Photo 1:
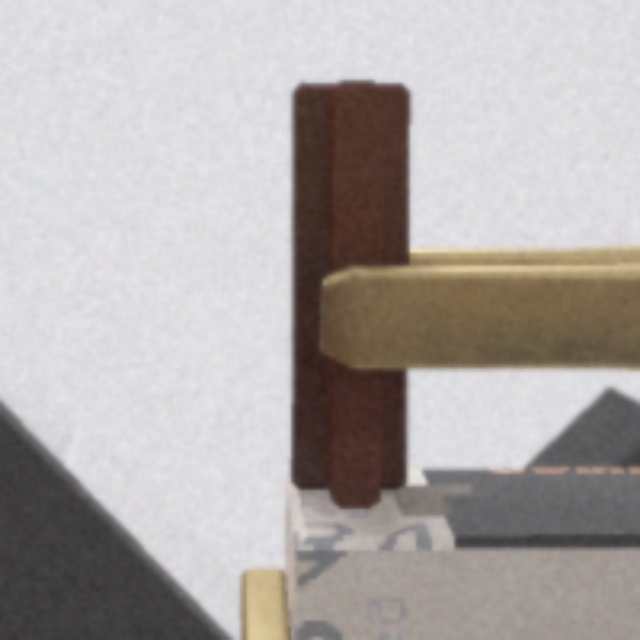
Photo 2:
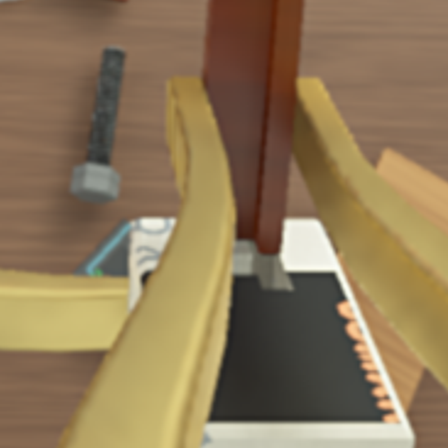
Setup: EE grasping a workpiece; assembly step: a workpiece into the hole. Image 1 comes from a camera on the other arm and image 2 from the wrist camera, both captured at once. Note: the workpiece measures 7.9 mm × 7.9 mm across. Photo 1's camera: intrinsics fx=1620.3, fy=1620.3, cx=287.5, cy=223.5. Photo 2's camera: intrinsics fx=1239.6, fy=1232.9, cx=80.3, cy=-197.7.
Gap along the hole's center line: 0 mm
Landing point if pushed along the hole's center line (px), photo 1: [351, 499]

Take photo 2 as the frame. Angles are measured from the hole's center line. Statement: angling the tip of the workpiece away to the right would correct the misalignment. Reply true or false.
true

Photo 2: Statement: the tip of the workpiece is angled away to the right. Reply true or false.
false
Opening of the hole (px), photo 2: [239, 264]
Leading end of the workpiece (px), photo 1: [351, 496]
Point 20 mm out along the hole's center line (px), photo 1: [424, 204]
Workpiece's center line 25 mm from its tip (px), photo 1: [353, 125]
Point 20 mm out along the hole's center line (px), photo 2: [250, 61]

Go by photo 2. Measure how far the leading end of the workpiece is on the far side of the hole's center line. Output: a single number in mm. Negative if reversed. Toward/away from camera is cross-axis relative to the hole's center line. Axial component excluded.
5

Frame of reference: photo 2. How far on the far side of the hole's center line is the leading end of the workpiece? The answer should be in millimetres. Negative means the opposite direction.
5
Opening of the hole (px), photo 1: [420, 500]
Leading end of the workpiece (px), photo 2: [233, 235]
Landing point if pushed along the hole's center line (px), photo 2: [233, 237]
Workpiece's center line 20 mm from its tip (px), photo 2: [249, 40]

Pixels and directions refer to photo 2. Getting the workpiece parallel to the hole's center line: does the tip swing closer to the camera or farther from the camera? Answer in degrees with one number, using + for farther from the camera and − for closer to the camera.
0

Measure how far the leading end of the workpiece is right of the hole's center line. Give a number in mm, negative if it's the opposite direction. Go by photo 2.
-1
